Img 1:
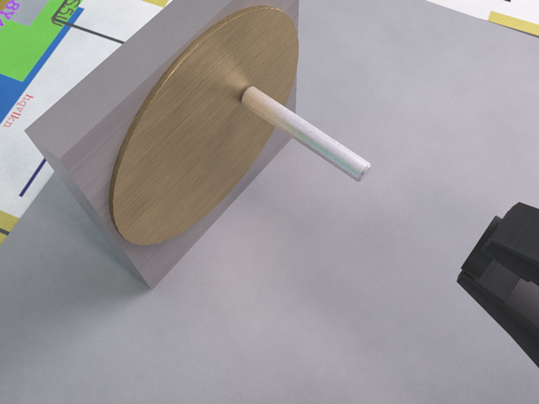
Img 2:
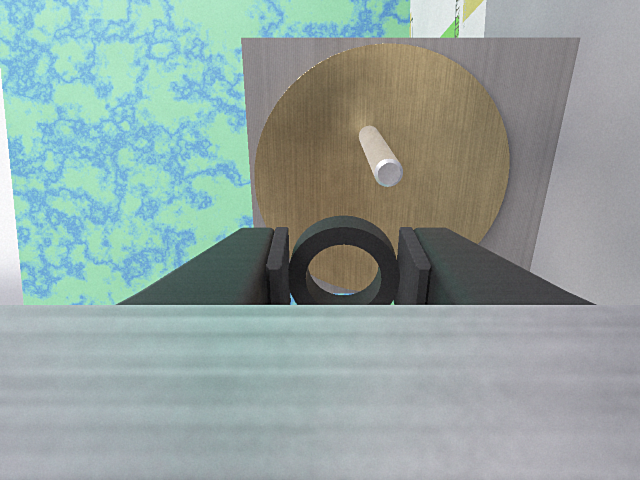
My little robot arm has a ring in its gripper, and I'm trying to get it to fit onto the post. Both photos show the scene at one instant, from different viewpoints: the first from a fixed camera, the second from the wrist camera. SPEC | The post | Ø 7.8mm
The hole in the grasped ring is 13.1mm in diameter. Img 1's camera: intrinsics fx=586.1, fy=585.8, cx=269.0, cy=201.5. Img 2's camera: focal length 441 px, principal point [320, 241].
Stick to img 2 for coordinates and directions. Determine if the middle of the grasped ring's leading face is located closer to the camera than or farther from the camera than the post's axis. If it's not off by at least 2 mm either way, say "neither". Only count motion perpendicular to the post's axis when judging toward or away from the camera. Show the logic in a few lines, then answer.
Img 2: leading end at [343, 264], post at [389, 173]
Img 1: leading end at [477, 241], post at [365, 174]
Let g be the gap along the axis, d the offset away from img 2's camera, and s the offset to the right in img 2
s ≈ -15.3 mm
In img 2 it looks 10.6 mm out along the axis: 0.3 g + 0.93 d + 0.2 s = 10.6
In img 1 it looks 39.6 mm out along the axis: 0.98 g - 0.03 d + 0.18 s = 39.6
Solving: g = 43.2 mm, d = 0.7 mm
Final answer: neither
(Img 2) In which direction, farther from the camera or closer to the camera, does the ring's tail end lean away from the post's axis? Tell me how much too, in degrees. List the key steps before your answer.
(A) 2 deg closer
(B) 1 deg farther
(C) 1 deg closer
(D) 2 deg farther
Leading end at [343, 264]
10 mm back along its center line: [343, 290]
If it were straight, that would be at [346, 291]
The difference has a component of 2.0 px closer to the camera
At about 5.29 px/mm, that's 2.0 / 5.29 = 0.4 mm
Its tail end leans asin(0.4 / 10) = 2° that way, so its leading end points farther from the camera
Final answer: A
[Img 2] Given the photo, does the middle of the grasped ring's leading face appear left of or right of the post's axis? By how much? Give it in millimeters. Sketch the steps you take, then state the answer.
Leading end at [343, 264], post at [389, 173]
Gap along the axis ≈ 43.1 mm
Pushed straight on, it lands at [335, 193]
Its miss has a component of 56.7 px left
Scale that way ≈ 3.7 px/mm
Offset = 56.7 / 3.7 = 15.3 mm
Final answer: Left, 15.3 mm
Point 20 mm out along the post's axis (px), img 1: [414, 206]
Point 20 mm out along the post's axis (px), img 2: [401, 197]
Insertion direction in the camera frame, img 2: [0.00, -0.41, 0.91]
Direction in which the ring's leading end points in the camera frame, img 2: [0.04, -0.38, 0.92]
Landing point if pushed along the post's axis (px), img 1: [361, 164]
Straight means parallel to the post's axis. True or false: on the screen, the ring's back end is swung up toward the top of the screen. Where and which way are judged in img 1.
True
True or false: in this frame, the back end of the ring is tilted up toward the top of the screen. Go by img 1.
True
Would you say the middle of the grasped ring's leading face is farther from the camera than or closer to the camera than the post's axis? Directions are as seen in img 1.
Closer
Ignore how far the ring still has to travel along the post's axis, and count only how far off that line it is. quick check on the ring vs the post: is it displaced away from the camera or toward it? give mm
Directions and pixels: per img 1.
toward the camera, 15.2 mm
